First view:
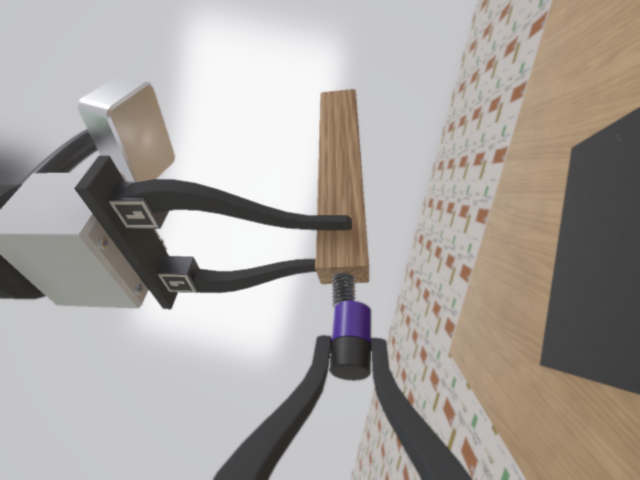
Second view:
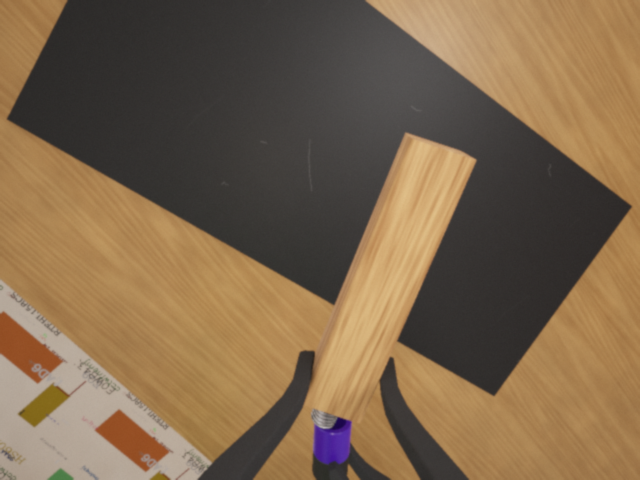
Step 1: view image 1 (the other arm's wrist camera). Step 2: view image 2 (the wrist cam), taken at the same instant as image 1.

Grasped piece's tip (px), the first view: (344, 307)
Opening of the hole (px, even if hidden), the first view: (352, 309)
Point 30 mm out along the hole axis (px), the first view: (355, 250)
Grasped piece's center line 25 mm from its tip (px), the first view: (342, 250)
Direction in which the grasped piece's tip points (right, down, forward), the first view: [-0.01, 0.91, -0.41]
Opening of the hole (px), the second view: (333, 419)
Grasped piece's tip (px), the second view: (322, 418)
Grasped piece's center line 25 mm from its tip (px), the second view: (343, 369)
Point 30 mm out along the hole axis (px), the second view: (337, 353)
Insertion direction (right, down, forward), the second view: [-0.04, 0.96, 0.29]
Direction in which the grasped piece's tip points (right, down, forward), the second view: [-0.30, 0.88, 0.37]
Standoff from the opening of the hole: 3.3 mm
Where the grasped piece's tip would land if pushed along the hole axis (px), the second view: (322, 425)
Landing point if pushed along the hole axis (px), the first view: (343, 314)
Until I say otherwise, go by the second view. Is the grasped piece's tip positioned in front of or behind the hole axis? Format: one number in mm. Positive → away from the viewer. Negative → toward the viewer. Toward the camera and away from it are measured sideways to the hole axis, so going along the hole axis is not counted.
-3.6
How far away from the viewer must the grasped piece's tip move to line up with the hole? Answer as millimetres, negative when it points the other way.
3.6
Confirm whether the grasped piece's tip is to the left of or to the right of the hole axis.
Left
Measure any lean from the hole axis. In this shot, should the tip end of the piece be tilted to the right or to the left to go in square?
It should be tilted to the right.
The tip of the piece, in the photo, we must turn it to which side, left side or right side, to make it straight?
right
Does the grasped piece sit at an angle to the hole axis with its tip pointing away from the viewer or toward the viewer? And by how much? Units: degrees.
Away, 4 deg
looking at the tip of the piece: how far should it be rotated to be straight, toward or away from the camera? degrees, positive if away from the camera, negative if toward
-4°
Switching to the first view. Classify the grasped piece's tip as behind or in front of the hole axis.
Behind
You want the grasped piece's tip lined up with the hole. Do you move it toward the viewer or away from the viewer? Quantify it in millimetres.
Toward, 4.2 mm
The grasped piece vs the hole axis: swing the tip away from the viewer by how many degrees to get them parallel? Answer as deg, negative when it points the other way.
-15
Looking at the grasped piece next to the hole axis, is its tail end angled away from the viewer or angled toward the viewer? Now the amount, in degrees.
Toward, 15 deg
